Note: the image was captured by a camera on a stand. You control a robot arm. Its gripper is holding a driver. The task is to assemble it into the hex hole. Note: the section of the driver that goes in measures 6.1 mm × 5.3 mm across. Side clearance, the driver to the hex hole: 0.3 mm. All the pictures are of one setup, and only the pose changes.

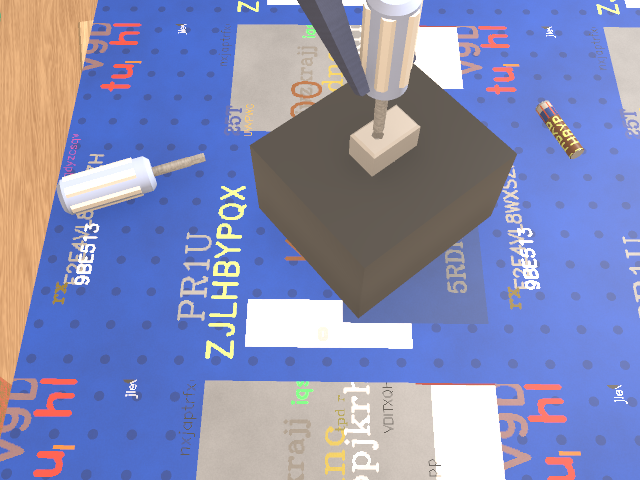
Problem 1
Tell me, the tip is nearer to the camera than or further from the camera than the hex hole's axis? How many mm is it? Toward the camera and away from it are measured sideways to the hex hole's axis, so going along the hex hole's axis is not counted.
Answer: 0.0 mm

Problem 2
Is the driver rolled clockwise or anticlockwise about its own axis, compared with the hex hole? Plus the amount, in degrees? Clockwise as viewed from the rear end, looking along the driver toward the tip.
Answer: 0°

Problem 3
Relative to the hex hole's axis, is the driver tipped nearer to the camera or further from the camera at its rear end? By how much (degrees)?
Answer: 0°
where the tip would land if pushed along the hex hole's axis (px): [377, 134]
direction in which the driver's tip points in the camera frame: [0.00, 0.47, 0.88]
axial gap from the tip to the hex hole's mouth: 4.7 mm

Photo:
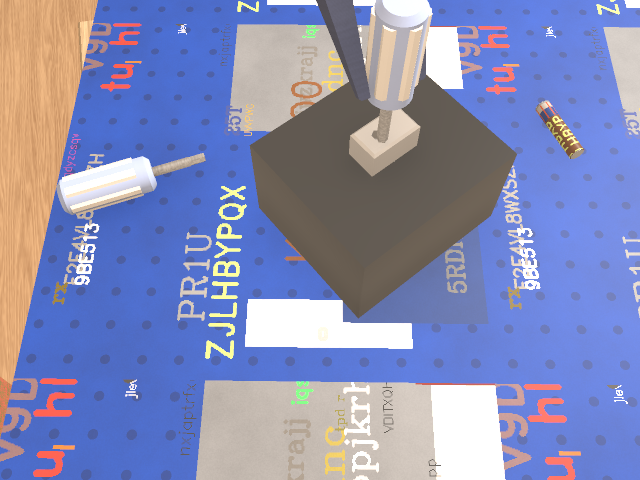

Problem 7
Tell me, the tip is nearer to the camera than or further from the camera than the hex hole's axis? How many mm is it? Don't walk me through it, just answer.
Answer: 2.6 mm nearer

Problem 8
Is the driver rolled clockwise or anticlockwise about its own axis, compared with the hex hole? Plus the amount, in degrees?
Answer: 16° clockwise

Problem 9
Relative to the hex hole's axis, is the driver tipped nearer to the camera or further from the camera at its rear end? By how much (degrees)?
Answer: 1° further
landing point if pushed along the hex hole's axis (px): [381, 139]
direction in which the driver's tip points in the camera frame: [-0.02, 0.48, 0.88]
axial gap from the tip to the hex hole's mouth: 0.2 mm

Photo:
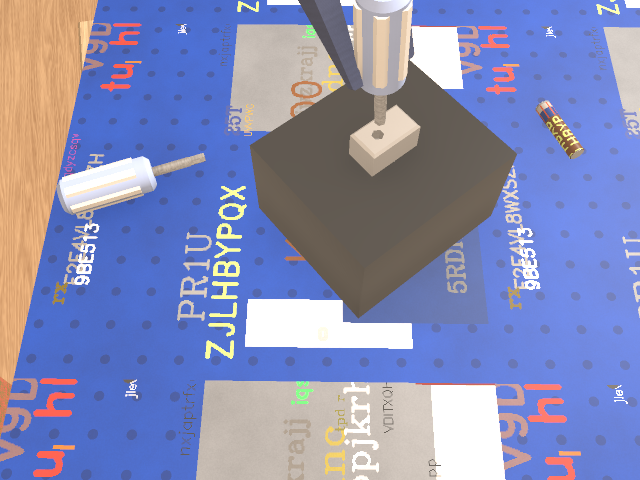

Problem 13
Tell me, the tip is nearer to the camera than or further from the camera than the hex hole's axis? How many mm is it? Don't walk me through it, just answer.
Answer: 1.8 mm nearer

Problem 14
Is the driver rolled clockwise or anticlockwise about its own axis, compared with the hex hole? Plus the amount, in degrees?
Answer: 7° anticlockwise

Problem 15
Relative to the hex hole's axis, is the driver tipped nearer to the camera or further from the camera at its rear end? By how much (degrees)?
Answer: 4° nearer
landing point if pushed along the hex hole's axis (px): [378, 137]
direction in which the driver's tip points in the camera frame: [0.06, 0.42, 0.91]
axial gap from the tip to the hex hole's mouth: 13.6 mm

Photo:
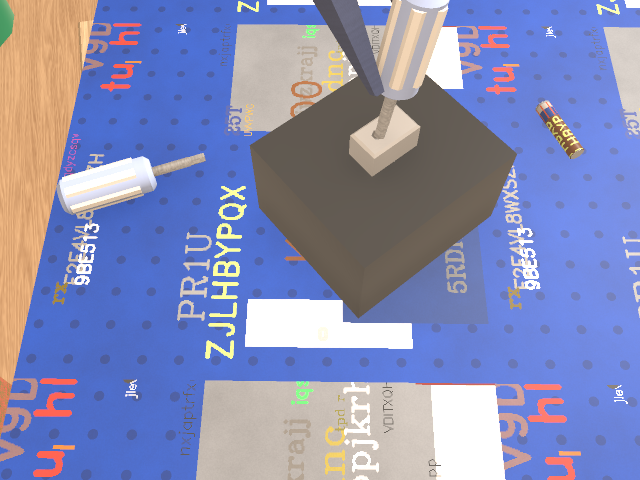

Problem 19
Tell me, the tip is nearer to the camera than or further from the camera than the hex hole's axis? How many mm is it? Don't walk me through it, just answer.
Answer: 1.0 mm nearer

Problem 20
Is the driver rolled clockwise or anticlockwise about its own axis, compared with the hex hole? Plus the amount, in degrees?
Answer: 0°

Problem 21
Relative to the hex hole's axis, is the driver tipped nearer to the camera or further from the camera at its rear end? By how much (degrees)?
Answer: 8° further
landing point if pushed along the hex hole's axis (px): [379, 136]
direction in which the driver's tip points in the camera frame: [-0.14, 0.56, 0.81]
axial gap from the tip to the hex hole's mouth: 0.6 mm

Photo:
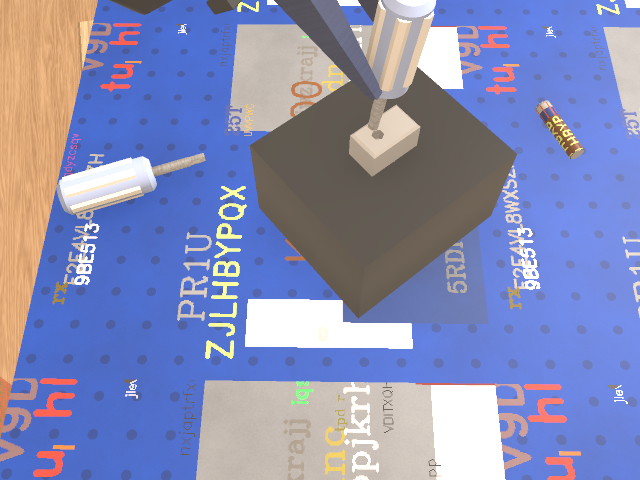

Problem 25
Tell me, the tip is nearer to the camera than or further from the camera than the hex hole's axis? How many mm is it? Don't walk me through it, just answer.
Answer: 2.2 mm further

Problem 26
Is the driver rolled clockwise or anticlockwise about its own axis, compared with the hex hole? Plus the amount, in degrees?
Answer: 2° anticlockwise

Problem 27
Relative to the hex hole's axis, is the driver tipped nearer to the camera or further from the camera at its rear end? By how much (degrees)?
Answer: 0°
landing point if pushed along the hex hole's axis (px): [372, 130]
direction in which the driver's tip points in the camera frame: [-0.10, 0.45, 0.89]
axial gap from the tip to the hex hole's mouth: 3.7 mm

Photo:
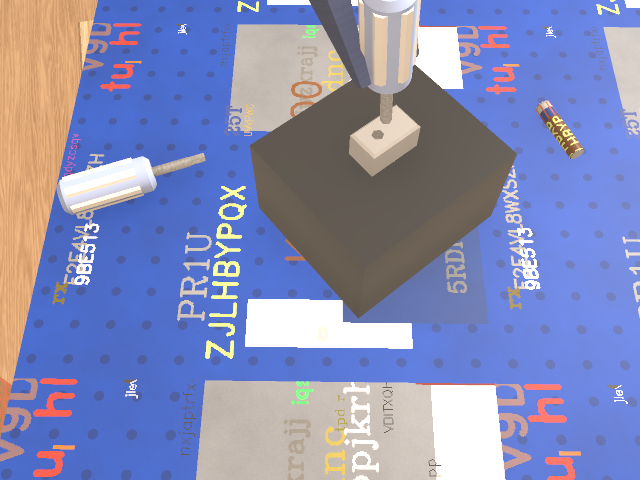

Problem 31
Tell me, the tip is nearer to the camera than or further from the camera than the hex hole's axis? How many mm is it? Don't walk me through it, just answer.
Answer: 1.6 mm further

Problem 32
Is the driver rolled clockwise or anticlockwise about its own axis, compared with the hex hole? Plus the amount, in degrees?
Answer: 9° clockwise

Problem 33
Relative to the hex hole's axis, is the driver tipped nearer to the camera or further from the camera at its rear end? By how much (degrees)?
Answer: 4° nearer
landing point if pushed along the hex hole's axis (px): [384, 133]
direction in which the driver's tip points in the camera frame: [0.07, 0.42, 0.90]
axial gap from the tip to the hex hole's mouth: 10.9 mm

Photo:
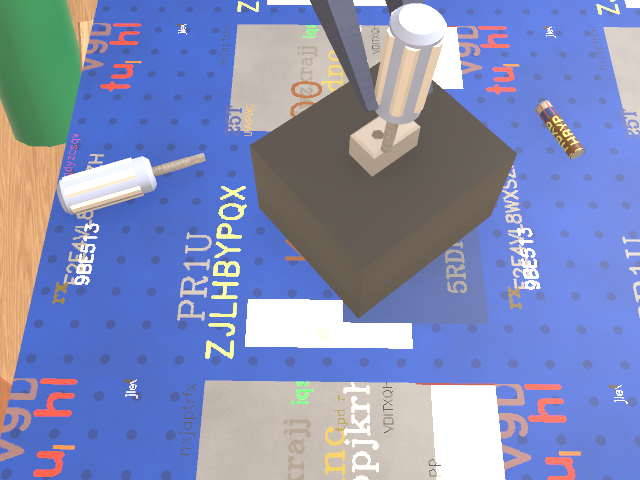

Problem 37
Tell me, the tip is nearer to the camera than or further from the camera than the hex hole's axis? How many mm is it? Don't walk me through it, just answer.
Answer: 9.0 mm nearer

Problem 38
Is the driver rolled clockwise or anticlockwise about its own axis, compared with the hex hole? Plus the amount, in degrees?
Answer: 0°

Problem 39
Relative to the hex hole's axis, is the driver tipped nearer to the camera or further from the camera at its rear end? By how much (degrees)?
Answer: 1° nearer
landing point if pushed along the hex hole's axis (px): [385, 149]
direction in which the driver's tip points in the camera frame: [-0.06, 0.45, 0.89]
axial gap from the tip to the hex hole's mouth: 0.5 mm
